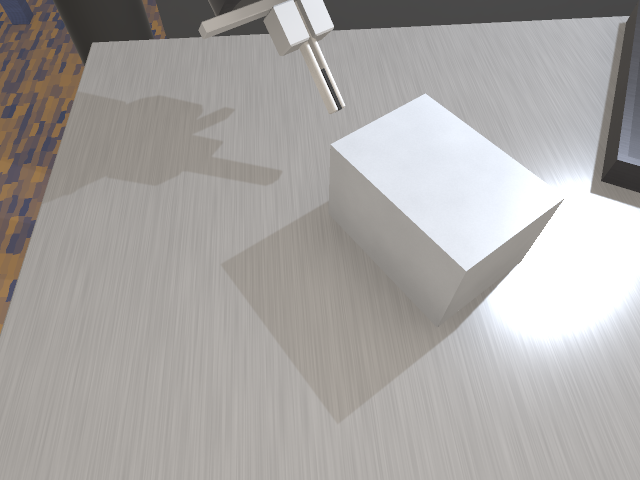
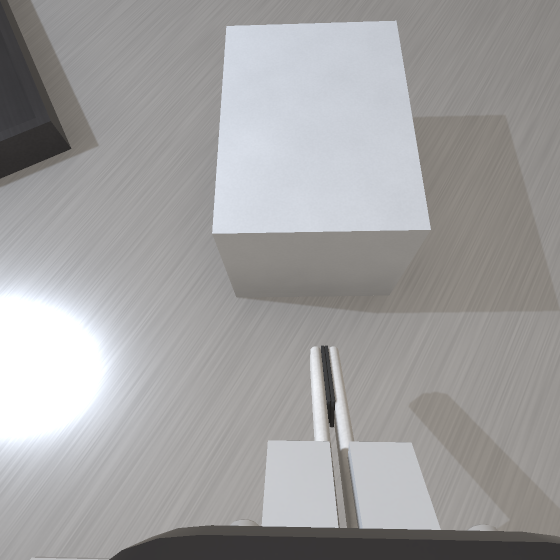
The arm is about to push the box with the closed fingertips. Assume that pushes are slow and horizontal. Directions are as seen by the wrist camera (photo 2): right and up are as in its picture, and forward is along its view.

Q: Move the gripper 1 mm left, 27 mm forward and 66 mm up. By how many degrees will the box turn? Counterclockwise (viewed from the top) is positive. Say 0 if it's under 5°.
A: 0

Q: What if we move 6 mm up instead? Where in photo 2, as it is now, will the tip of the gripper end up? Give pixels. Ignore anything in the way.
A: (323, 338)

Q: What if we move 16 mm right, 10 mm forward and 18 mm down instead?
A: (366, 402)
